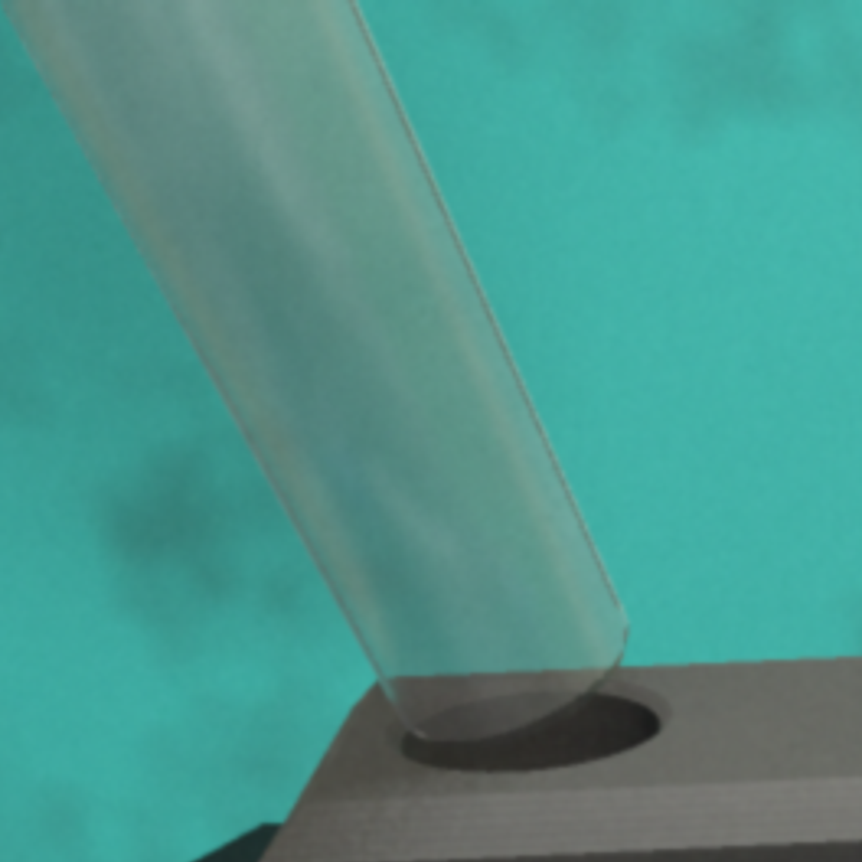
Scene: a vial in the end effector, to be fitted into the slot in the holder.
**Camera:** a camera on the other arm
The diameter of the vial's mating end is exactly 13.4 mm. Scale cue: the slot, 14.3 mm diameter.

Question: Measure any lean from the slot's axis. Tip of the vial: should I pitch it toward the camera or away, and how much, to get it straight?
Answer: Toward, 10.2°
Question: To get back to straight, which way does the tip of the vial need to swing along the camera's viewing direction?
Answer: Toward the camera
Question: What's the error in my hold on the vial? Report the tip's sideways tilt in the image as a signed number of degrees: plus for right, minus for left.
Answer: 17.8°
